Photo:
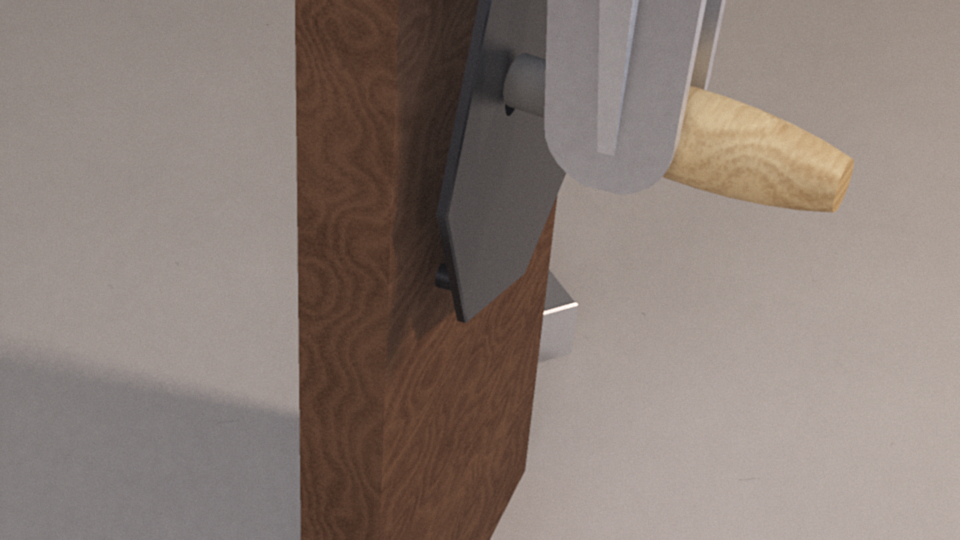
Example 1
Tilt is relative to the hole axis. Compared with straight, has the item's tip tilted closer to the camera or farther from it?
Farther from the camera.
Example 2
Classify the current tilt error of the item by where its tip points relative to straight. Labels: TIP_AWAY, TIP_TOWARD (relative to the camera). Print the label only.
TIP_AWAY
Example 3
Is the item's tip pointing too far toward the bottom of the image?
No
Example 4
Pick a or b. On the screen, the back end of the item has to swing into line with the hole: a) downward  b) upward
b
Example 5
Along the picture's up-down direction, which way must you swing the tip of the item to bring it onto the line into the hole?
Downward
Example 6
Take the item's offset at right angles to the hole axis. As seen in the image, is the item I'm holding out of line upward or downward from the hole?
upward
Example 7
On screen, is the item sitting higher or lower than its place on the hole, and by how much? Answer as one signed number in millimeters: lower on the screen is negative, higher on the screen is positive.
+2 mm
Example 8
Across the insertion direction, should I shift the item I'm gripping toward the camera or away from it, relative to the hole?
I should shift it away from the camera.
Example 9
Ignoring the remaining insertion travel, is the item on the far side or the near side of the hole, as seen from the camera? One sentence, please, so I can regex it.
It is on the near side.
